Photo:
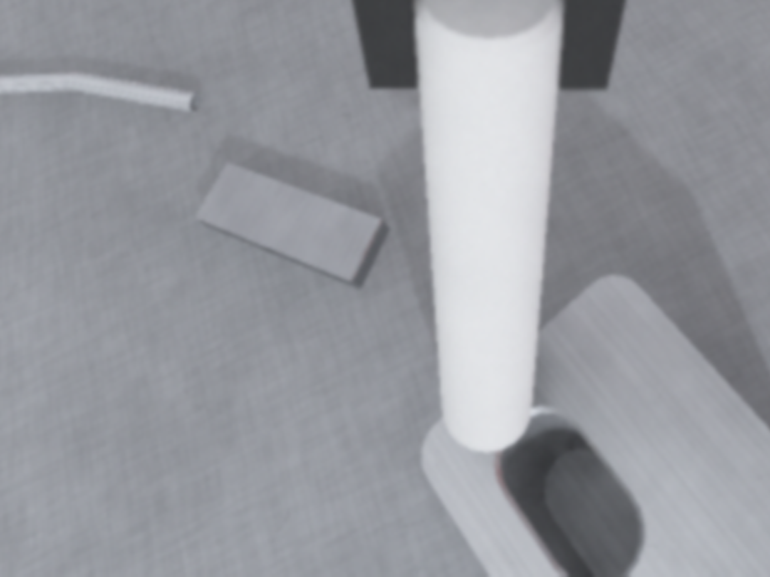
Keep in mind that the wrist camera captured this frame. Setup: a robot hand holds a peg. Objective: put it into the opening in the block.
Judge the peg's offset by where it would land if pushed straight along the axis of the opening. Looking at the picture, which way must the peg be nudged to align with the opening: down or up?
Down

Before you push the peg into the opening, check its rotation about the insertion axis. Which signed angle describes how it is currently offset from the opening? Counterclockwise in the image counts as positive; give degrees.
-36°

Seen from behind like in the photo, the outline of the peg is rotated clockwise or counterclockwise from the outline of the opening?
clockwise

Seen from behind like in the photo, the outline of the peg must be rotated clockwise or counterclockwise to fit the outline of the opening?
counterclockwise

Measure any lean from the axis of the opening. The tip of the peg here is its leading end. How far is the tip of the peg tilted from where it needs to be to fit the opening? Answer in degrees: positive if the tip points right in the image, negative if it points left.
-14°

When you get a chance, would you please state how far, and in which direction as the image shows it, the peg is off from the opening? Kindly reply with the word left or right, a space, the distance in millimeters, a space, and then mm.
left 15.0 mm

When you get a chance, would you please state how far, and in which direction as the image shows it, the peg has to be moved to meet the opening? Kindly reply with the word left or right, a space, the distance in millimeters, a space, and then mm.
right 15.0 mm

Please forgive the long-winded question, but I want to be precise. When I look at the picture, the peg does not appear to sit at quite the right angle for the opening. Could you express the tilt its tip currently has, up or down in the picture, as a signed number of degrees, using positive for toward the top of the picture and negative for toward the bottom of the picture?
-13°

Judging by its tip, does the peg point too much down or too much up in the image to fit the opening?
down
